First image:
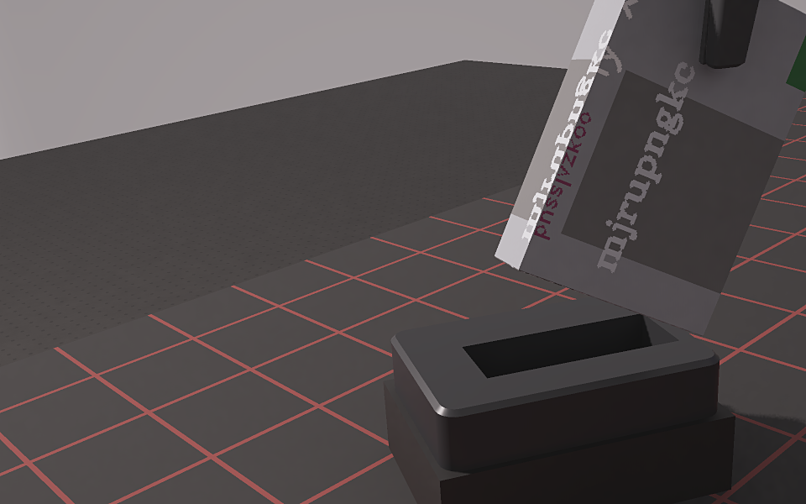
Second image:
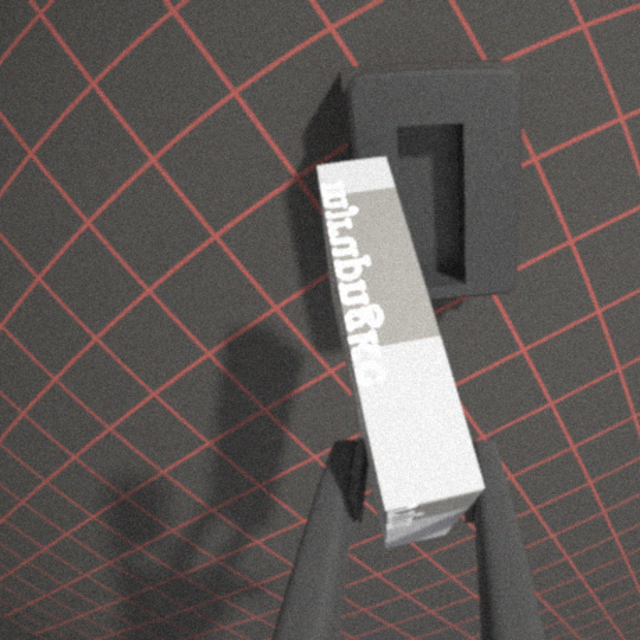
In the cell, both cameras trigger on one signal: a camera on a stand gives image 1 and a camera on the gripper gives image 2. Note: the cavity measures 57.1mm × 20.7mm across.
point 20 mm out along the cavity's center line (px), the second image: (443, 230)
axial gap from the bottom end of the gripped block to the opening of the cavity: 25 mm
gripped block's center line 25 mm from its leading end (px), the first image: (636, 202)
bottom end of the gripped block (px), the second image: (354, 233)
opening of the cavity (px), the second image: (433, 209)
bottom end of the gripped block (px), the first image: (598, 296)
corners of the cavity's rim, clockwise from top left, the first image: (461, 346), (642, 313), (679, 340), (487, 378)
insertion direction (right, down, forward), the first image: [0.07, 0.94, 0.34]

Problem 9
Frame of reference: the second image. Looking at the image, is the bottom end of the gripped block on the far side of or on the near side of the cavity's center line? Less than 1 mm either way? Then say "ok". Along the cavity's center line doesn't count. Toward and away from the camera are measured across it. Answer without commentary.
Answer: near side

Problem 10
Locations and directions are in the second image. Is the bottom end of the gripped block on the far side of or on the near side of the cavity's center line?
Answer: near side
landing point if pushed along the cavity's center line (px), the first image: (598, 386)
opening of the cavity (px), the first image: (569, 343)

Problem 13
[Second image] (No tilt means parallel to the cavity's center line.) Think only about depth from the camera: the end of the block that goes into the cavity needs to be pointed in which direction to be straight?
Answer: Away from the camera

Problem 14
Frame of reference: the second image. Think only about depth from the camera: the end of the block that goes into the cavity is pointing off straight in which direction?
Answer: Toward the camera
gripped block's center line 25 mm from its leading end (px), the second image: (370, 305)

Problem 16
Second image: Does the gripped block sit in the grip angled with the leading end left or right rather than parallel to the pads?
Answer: left

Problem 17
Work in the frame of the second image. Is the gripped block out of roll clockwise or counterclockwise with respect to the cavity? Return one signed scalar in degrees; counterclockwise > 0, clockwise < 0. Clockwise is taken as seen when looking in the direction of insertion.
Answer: -2
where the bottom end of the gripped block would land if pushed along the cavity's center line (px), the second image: (354, 206)

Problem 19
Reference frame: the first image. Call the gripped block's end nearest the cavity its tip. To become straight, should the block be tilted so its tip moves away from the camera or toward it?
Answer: It should be tilted so its tip moves away from the camera.

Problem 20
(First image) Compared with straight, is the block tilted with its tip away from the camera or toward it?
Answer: It's tilted with its tip toward the camera.

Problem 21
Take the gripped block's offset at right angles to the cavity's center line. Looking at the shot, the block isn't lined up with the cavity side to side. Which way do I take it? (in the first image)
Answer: Left

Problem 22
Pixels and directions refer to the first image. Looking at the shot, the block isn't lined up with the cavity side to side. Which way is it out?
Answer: Right
